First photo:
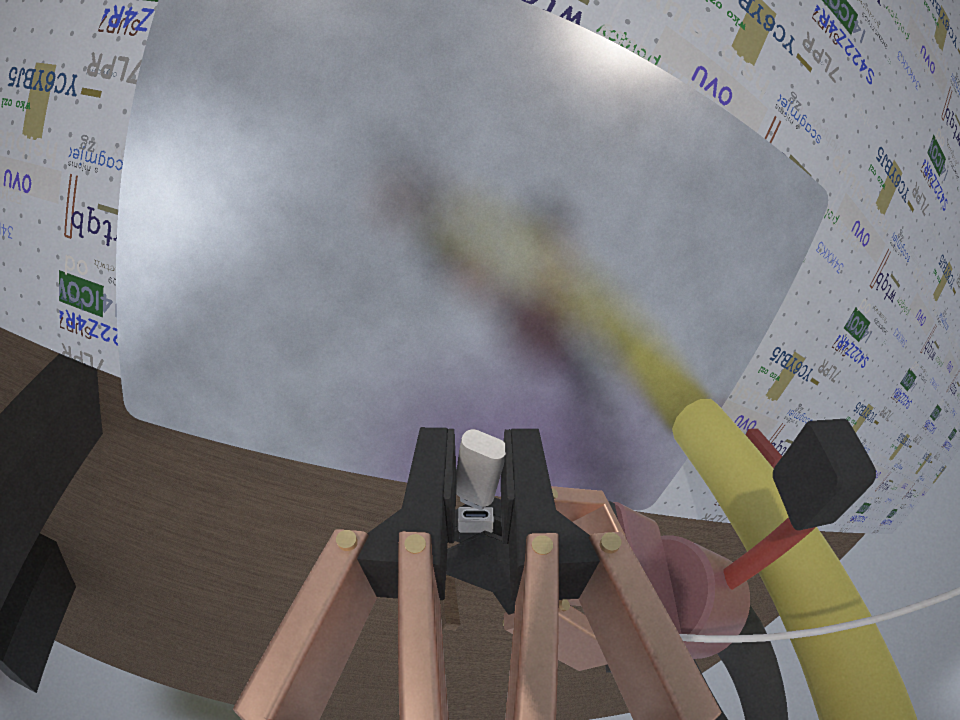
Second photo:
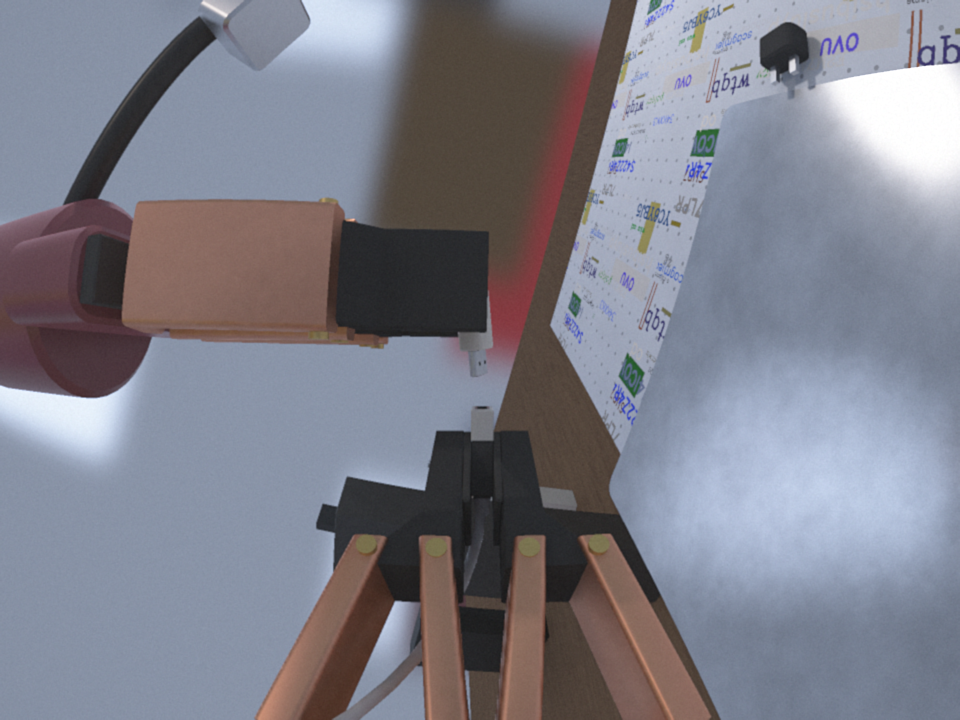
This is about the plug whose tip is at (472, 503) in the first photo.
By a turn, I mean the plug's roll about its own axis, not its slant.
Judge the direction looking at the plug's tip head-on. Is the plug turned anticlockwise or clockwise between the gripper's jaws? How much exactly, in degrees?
23 degrees anticlockwise
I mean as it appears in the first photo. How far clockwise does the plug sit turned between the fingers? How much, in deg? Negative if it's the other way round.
23
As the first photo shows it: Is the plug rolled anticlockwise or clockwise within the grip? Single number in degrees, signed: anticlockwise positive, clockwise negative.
-23
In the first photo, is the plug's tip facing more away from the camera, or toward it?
away
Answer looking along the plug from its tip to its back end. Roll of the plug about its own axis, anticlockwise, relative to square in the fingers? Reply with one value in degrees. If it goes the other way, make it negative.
23
